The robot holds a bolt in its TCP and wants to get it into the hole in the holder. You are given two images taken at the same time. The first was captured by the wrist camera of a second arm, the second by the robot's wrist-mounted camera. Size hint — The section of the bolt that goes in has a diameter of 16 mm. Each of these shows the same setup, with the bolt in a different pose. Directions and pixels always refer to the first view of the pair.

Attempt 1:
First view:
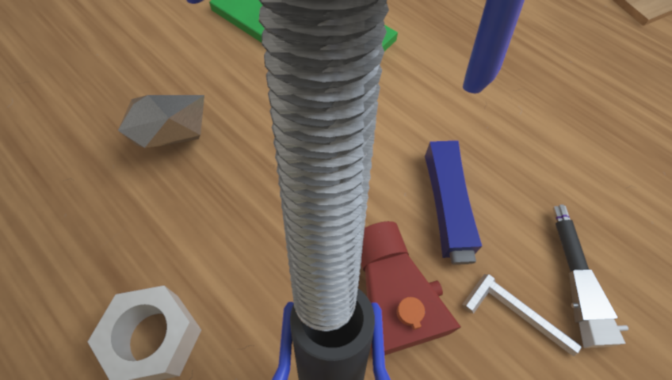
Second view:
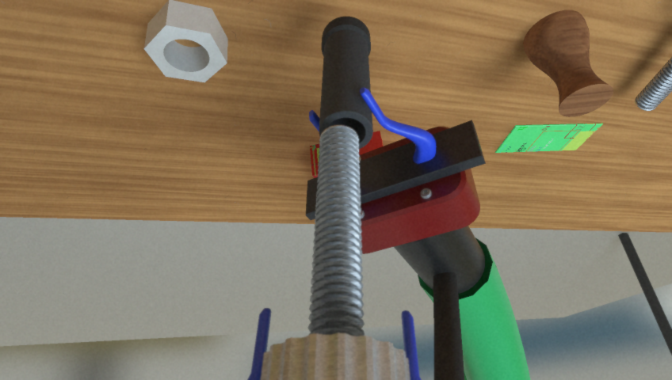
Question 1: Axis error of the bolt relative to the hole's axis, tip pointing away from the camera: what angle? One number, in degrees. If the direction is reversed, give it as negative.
0
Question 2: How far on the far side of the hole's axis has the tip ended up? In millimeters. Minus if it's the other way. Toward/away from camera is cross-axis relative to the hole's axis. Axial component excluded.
1.9
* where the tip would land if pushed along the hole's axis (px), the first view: (325, 310)

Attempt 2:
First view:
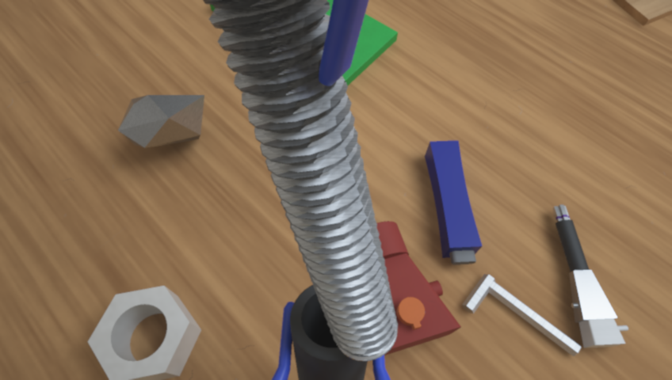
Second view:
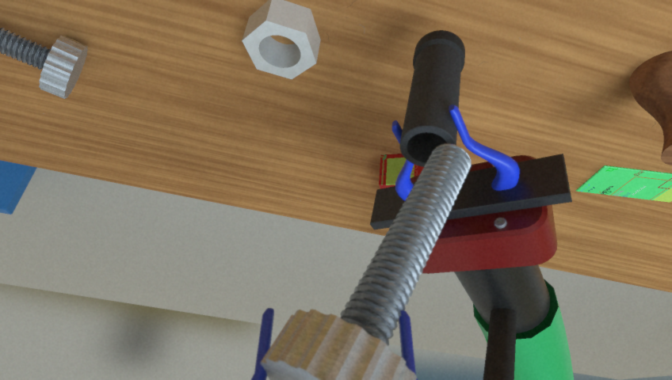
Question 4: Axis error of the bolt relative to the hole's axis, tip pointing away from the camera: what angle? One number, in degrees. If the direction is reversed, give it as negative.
-7
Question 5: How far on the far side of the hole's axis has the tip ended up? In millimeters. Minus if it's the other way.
-4.5
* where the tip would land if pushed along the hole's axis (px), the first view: (365, 337)

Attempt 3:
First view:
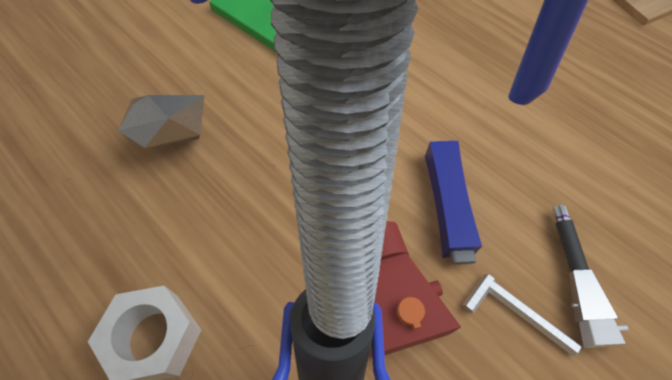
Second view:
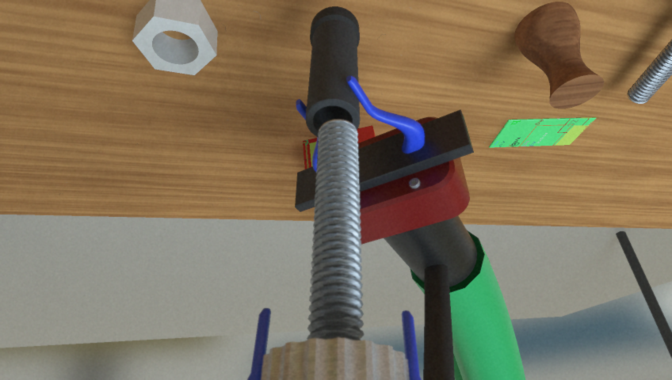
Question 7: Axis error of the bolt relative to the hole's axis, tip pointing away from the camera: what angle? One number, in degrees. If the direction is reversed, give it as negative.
2
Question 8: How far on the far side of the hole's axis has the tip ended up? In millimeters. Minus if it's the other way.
-0.8
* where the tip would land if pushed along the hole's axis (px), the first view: (340, 320)

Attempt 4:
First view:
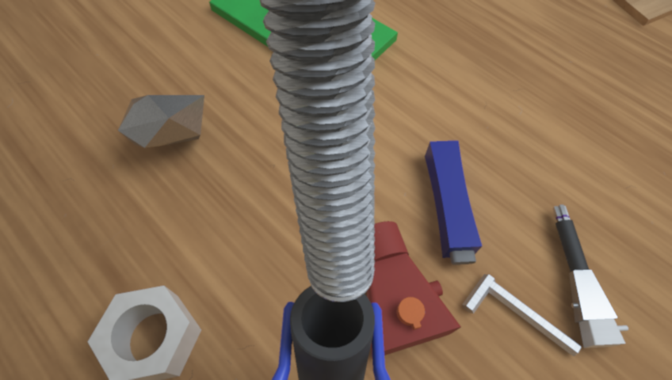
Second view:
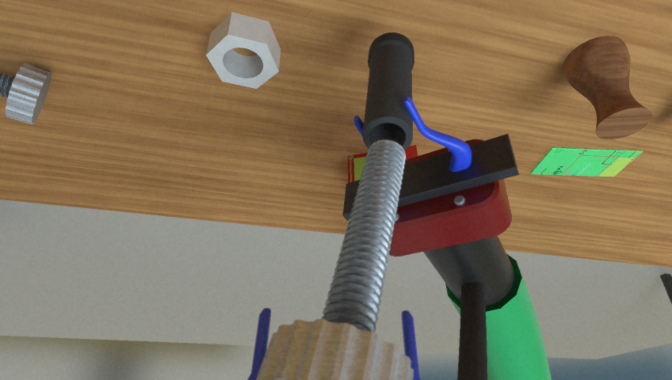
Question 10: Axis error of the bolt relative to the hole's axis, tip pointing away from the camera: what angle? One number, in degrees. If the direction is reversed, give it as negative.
-5
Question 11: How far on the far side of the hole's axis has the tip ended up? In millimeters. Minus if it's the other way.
3.5
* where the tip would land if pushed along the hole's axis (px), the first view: (339, 304)

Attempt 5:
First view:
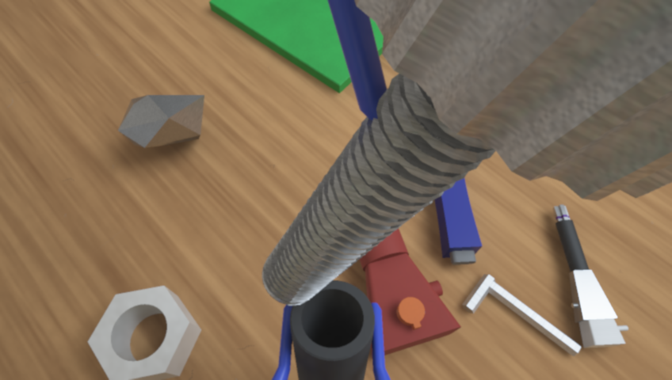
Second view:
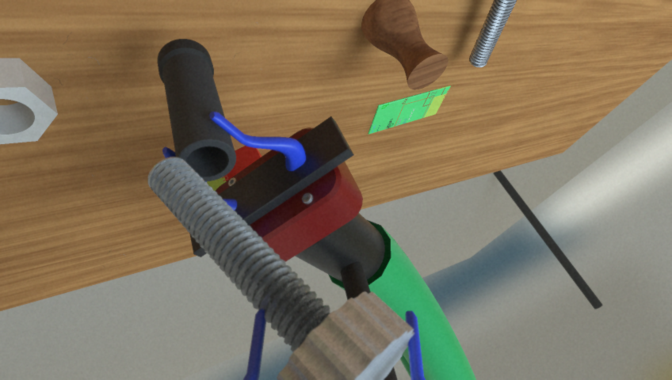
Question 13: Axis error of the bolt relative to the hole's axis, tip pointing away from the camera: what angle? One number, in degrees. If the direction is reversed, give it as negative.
14
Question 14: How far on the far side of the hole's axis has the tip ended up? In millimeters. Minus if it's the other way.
10.6
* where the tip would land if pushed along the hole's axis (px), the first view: (290, 283)
